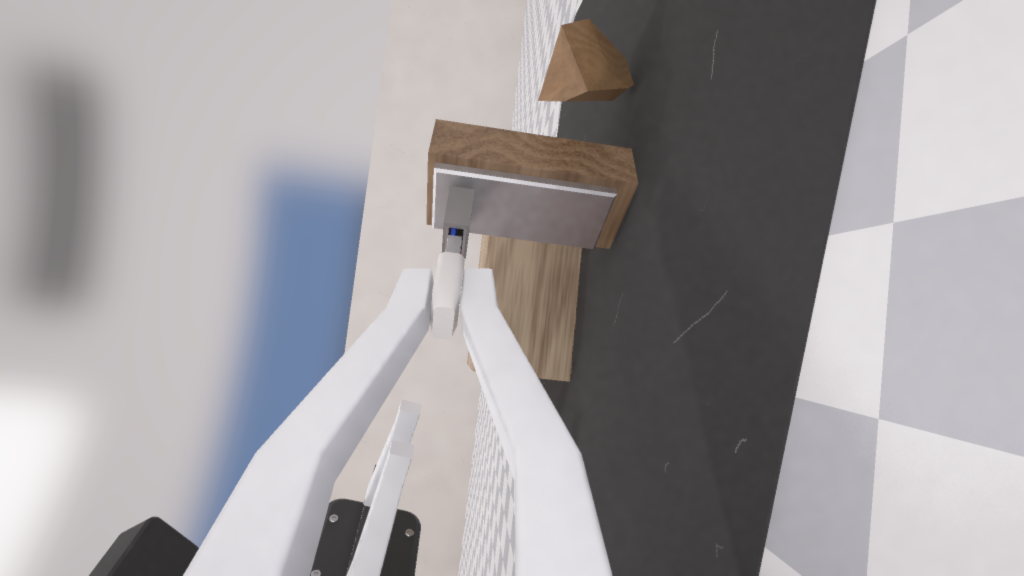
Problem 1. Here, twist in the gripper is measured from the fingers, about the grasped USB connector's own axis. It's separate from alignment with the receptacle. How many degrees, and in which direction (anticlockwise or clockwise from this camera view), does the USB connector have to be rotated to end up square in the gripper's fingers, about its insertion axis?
9°, anticlockwise
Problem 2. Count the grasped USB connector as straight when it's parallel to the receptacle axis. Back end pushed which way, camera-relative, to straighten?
Away from the camera.
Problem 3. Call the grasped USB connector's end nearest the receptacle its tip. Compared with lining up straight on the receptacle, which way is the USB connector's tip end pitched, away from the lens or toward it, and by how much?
Away from the lens, 10°
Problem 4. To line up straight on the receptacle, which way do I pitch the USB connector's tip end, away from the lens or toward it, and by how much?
Toward the lens, 10°
